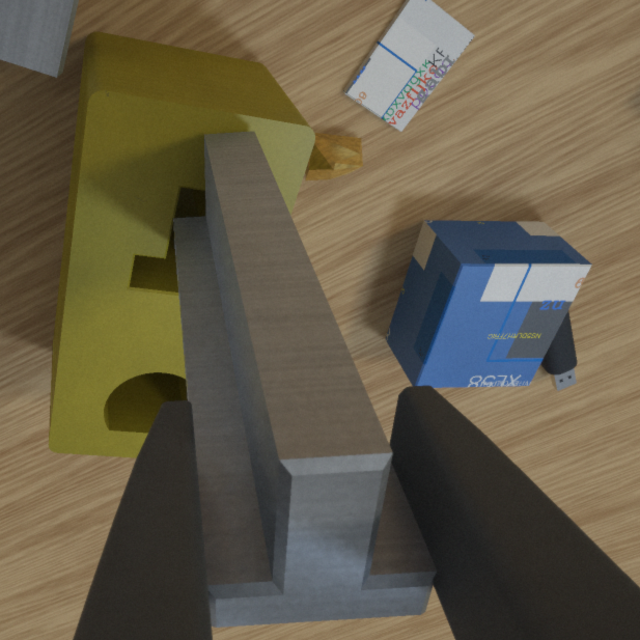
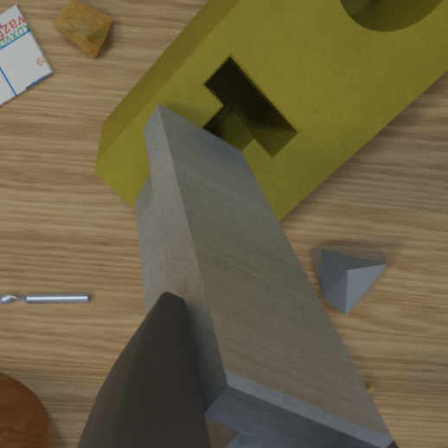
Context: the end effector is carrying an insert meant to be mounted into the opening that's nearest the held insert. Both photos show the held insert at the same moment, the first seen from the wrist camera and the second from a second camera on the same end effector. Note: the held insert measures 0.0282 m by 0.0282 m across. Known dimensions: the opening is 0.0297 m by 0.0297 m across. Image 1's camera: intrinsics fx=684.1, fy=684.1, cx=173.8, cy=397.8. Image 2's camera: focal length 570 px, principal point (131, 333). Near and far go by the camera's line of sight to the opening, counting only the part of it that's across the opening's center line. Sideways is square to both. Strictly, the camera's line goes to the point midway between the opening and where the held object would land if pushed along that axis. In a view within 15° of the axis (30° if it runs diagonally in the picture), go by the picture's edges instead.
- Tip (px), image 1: (228, 190)
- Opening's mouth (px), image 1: (194, 245)
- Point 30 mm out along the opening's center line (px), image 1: (211, 308)
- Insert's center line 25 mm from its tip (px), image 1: (240, 232)
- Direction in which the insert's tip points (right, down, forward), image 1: [-0.04, -0.61, 0.79]
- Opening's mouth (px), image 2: (226, 136)
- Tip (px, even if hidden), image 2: (174, 168)
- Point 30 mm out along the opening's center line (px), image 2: (243, 166)
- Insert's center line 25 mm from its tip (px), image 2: (183, 204)
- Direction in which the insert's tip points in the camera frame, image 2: [-0.04, -0.61, 0.79]
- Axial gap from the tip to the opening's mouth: 1 mm
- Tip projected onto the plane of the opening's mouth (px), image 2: (174, 167)
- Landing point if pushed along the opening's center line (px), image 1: (228, 187)

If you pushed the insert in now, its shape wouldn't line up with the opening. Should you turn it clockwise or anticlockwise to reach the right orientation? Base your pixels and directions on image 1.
Turn it clockwise.

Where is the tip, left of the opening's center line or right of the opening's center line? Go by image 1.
Right

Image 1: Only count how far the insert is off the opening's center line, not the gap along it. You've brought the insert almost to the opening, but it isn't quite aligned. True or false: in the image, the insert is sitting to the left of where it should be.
False

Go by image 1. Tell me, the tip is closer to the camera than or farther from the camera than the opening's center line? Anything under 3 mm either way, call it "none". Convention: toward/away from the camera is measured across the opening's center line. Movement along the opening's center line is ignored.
Closer

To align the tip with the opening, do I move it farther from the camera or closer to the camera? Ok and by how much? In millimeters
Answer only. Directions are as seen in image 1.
12 mm farther

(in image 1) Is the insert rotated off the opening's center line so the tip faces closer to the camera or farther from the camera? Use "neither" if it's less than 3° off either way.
Farther

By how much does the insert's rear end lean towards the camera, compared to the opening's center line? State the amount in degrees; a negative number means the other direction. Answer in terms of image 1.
4

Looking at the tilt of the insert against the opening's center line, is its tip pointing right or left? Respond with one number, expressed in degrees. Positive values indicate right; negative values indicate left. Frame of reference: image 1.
3

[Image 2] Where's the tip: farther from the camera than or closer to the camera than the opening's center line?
Farther

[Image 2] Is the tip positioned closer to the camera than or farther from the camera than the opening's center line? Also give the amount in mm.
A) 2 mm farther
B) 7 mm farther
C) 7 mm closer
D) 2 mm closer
A

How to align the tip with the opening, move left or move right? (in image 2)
Right

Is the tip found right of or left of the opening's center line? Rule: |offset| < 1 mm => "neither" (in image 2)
Left
